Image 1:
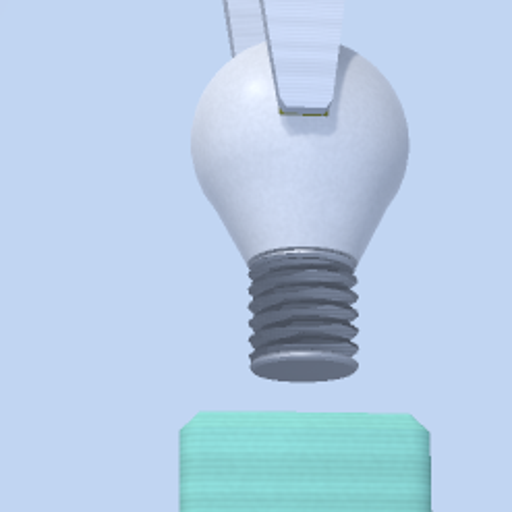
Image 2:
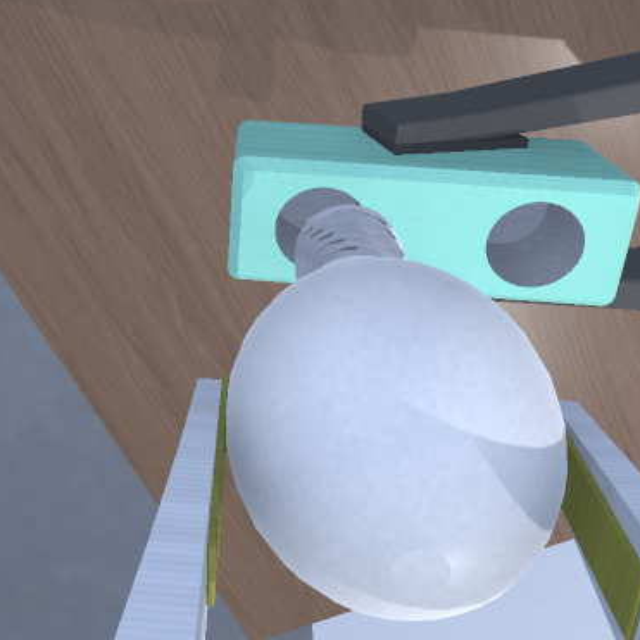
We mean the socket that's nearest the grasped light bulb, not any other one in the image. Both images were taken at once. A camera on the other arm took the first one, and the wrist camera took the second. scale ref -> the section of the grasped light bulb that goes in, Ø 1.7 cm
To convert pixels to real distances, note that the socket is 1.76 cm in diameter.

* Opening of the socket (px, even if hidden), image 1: [268, 481]
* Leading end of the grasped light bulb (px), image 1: [304, 371]
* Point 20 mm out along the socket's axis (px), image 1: [267, 351]
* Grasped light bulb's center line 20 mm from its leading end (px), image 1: [302, 246]
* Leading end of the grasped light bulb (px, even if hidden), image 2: [346, 249]
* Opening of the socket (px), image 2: [321, 230]
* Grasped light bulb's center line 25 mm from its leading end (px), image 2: [368, 347]
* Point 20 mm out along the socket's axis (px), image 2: [331, 289]
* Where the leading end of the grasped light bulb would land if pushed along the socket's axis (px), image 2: [336, 205]
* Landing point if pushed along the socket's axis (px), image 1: [305, 479]
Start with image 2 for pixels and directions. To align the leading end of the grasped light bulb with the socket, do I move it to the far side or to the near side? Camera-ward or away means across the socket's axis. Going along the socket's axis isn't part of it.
Far side
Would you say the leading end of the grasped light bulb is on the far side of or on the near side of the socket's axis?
Near side
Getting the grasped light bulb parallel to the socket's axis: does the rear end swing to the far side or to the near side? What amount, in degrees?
0°
